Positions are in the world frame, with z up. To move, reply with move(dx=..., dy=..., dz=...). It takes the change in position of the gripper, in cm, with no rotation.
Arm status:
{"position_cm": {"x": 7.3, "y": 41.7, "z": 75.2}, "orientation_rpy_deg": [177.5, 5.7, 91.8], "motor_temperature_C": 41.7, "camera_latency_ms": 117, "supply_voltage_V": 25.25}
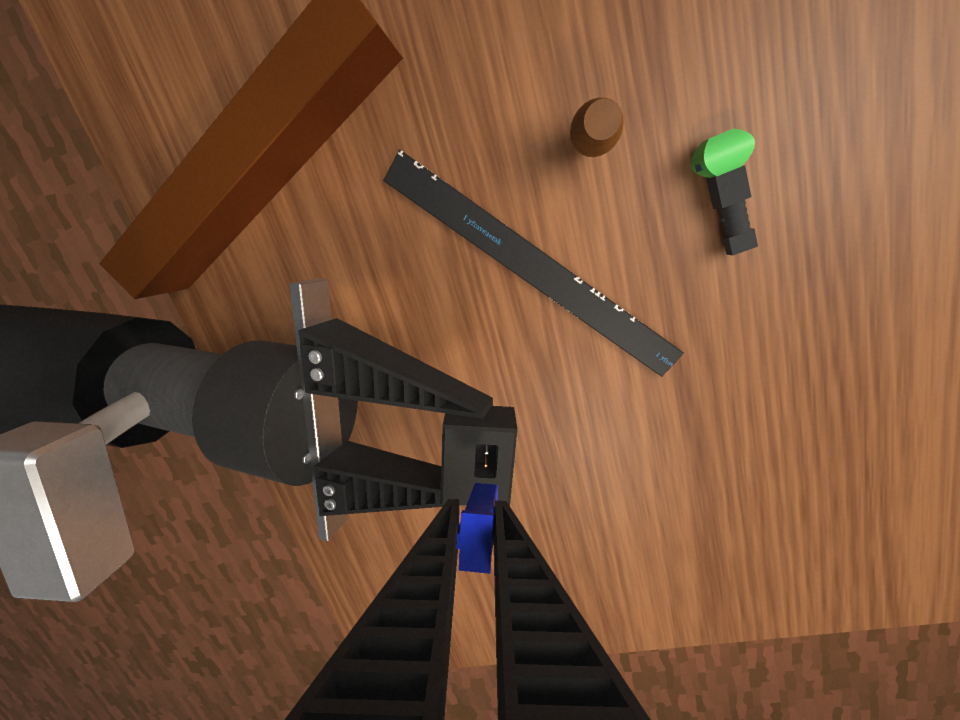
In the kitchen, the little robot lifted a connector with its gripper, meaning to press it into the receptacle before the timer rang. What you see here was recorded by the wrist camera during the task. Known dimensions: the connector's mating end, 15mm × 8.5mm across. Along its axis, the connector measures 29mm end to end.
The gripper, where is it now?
{"x": 7.3, "y": 41.7, "z": 75.2}
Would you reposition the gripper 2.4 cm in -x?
move(dx=-2.4, dy=0.0, dz=0.0)
